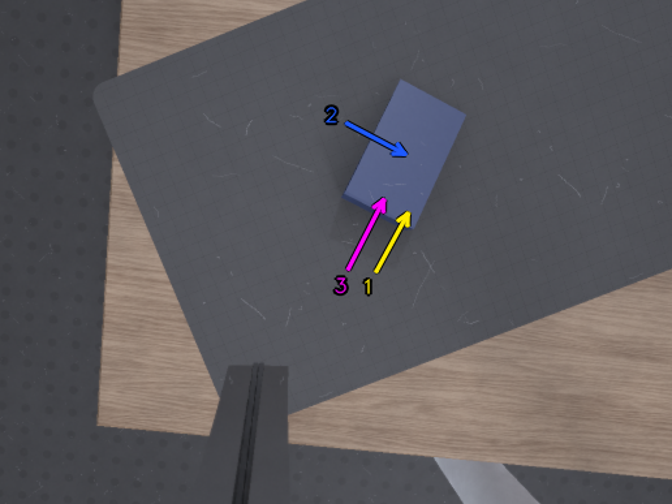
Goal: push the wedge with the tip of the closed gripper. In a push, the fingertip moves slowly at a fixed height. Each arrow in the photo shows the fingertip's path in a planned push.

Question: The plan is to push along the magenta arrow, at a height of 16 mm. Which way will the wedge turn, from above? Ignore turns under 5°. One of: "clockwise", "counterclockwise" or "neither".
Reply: neither
